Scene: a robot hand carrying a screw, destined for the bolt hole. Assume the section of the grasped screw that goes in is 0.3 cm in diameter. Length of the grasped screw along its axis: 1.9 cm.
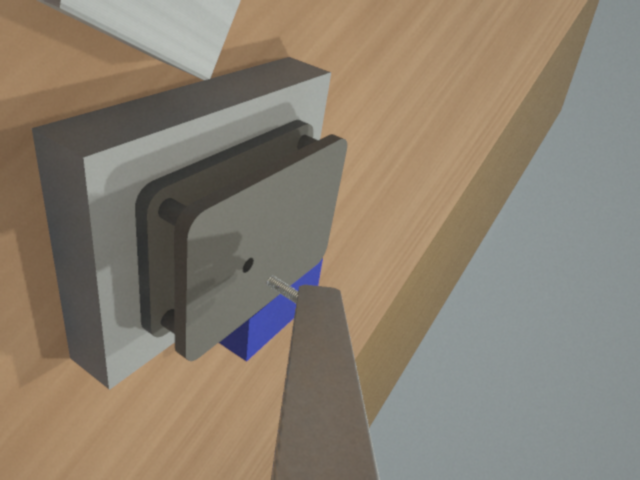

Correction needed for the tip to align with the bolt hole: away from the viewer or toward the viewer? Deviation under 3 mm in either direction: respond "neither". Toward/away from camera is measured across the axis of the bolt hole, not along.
neither

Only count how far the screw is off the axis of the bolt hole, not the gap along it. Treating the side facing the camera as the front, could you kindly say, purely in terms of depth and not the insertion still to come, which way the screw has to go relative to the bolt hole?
Toward the front

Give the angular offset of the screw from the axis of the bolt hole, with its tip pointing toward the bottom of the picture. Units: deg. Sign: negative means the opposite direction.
-2

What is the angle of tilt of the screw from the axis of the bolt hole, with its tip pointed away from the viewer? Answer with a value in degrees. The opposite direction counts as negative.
-1

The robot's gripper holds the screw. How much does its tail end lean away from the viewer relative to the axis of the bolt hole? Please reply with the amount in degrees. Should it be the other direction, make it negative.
1

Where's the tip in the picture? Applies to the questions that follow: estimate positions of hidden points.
[269, 280]

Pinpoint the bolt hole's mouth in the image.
[248, 265]

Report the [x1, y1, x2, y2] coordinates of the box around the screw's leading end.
[266, 275, 273, 285]

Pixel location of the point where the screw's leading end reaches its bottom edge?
[266, 285]

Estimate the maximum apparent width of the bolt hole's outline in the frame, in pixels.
17 px

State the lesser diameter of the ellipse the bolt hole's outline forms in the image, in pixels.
8 px

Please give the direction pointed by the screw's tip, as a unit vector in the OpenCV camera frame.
[-0.81, -0.46, 0.37]

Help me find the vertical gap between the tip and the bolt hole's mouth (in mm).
6.6 mm

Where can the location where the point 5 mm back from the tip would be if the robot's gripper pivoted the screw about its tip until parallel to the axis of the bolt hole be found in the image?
[285, 289]

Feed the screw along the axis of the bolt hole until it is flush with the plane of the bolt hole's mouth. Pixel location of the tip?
[249, 268]
